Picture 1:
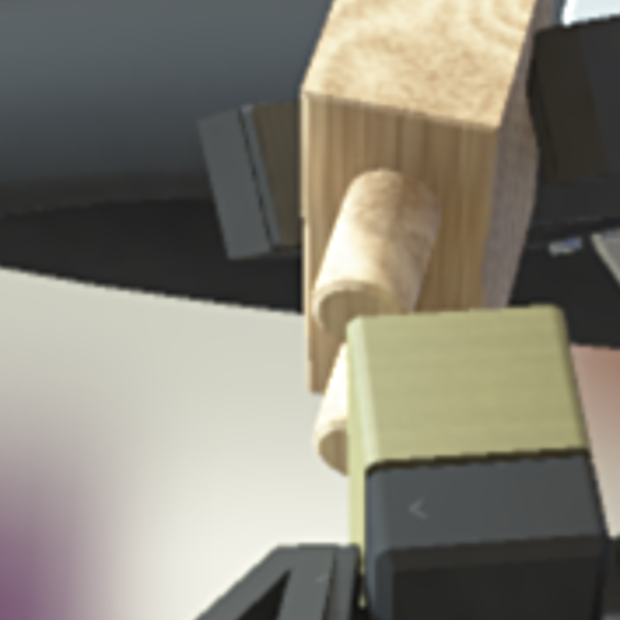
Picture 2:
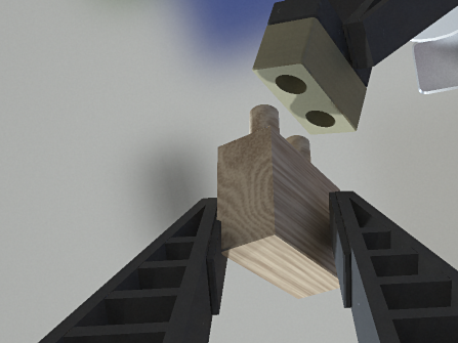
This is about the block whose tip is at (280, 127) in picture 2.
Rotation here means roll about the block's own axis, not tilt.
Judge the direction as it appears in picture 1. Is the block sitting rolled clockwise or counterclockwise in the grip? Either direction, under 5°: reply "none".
Clockwise

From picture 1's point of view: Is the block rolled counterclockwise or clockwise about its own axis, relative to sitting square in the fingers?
Clockwise

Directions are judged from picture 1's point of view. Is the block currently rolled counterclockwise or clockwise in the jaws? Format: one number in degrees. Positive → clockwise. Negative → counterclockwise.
30

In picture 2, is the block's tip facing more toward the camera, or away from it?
Away

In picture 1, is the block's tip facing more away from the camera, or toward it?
Toward

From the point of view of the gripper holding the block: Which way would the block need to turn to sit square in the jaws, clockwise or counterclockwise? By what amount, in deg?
30° clockwise
